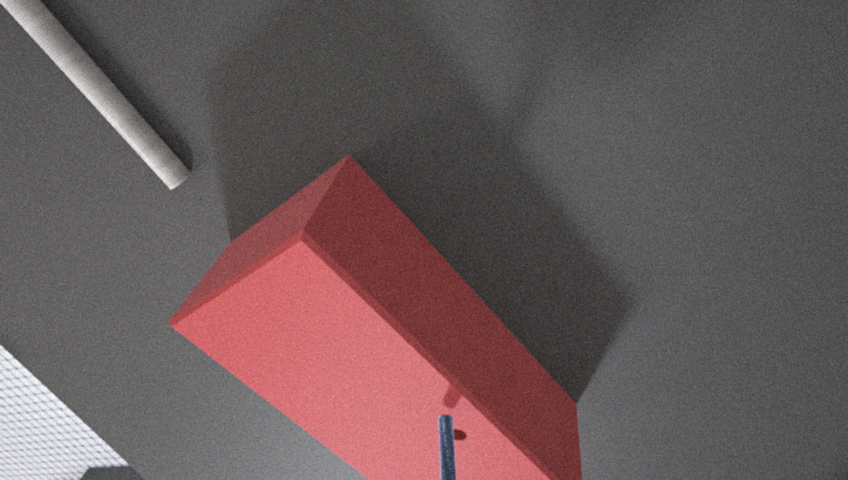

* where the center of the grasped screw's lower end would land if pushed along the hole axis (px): (446, 410)
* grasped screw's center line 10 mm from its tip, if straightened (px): (438, 464)
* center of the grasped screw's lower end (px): (445, 417)
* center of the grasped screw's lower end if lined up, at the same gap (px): (456, 442)

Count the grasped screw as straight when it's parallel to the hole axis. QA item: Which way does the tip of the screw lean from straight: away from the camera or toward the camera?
The tip leans 8° toward the camera.

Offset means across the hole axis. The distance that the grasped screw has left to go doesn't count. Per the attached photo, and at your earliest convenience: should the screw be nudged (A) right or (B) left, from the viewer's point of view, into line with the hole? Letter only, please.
A
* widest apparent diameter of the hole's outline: 19 px
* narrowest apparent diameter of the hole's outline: 11 px
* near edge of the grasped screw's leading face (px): (446, 413)

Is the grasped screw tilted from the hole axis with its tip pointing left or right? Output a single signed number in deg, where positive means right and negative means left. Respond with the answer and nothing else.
-11

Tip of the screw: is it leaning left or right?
Left.

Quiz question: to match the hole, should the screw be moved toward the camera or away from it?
Away from it
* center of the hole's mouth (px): (457, 435)
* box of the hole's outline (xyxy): [448, 429, 467, 440]
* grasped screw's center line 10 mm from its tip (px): (448, 469)
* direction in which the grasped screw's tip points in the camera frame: [-0.02, -0.70, 0.71]
